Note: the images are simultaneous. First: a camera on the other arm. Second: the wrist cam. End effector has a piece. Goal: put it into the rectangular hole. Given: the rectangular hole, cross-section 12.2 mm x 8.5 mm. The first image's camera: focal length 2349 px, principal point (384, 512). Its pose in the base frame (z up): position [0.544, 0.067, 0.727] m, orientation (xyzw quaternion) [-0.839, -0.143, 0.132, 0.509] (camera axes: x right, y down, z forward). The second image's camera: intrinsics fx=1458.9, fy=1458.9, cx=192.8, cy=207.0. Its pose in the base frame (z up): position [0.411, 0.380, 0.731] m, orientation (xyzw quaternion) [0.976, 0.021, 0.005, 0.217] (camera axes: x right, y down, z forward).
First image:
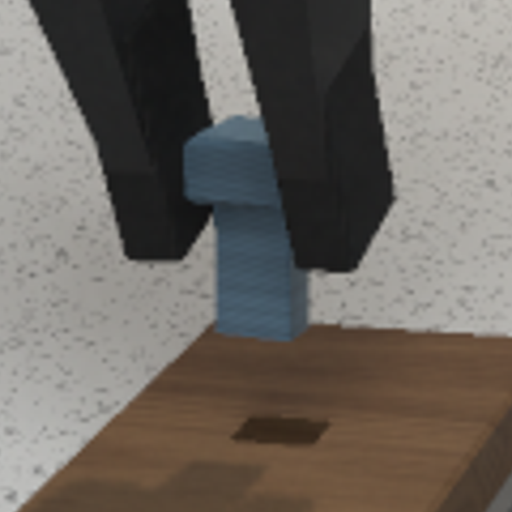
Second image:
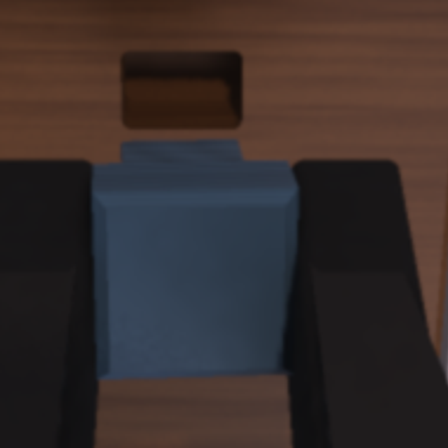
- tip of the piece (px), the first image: (262, 329)
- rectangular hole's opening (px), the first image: (281, 430)
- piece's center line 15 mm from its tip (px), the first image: (261, 220)
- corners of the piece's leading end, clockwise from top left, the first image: (215, 332), (236, 318), (309, 326), (290, 341)
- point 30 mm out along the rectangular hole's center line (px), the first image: (259, 223)
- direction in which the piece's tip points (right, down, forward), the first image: [-0.01, 0.93, 0.38]
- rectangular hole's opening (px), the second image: (181, 90)
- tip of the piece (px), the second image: (180, 177)
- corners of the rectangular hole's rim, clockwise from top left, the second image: (120, 50), (243, 50), (242, 130), (121, 130)
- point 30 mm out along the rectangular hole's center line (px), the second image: (179, 219)
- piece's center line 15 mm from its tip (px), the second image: (188, 234)
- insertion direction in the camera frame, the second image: [0.00, -0.42, 0.91]
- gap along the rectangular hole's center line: 15.9 mm
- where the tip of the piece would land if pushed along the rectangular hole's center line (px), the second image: (181, 113)
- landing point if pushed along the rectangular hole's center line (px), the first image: (274, 437)

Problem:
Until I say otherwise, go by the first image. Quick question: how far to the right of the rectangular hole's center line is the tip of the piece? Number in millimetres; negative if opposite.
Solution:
-1.0

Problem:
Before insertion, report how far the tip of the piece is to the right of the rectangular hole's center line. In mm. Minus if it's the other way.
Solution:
-1.0

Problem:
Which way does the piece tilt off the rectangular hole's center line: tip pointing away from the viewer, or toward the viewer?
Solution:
toward

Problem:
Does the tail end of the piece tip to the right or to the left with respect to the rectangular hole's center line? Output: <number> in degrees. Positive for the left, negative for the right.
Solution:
-5

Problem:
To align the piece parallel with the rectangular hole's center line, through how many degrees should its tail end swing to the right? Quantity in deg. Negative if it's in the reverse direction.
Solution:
-5

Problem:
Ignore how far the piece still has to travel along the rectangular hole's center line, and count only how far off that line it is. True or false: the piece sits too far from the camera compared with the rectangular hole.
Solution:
False

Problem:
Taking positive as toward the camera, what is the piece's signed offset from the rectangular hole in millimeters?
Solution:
+2.2 mm

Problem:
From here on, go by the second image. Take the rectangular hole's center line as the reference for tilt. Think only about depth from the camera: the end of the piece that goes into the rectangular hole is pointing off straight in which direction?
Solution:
Away from the camera

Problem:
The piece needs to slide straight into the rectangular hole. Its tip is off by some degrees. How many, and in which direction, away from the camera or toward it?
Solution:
6 degrees, away from the camera.

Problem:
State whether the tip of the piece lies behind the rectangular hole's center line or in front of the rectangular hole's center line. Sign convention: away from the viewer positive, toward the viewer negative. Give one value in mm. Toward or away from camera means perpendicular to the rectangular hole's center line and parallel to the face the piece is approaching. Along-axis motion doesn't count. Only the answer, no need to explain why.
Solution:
2.4

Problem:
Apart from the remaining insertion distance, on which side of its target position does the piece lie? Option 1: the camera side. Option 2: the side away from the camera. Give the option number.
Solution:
2
